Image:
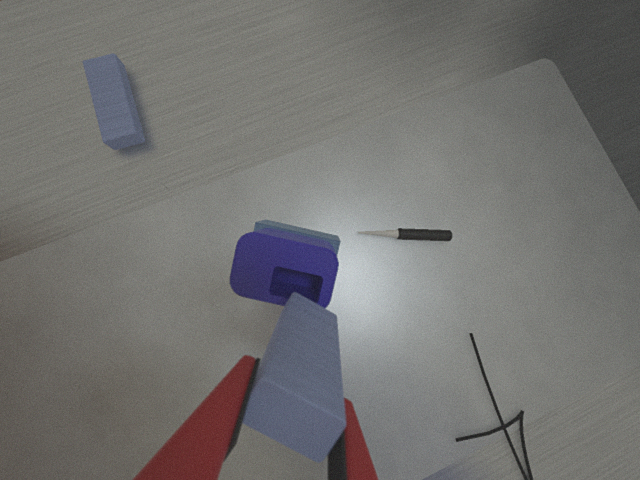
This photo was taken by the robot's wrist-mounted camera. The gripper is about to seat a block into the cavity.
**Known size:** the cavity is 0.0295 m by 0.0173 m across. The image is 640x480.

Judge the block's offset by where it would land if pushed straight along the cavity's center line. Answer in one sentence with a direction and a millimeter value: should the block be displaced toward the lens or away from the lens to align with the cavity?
It should be displaced 12.2 mm toward the lens.

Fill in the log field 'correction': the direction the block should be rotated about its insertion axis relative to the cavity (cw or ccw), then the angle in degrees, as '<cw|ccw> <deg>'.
ccw 17

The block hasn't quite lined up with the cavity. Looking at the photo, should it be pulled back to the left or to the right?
It should be pulled back to the left.

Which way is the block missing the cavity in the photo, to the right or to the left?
It's missing it to the right.

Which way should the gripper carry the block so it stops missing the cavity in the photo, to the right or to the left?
It should carry it to the left.

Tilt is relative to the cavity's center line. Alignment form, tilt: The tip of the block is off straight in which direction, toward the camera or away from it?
The tip is off straight by 3° toward the camera.

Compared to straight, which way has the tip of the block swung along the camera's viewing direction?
Toward the camera
